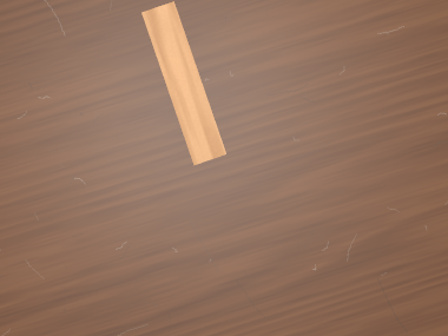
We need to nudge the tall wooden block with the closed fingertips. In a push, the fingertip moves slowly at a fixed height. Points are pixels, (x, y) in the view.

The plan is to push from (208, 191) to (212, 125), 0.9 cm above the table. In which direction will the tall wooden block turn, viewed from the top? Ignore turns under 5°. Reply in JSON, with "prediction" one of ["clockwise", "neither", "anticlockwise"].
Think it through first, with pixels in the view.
In the view, it goes mostly up.
The center of mass is at (184, 88).
The push's line passes right of the center of mass.
Pushing up, right of the center of mass, turns it counterclockwise.
Answer: {"prediction": "anticlockwise"}
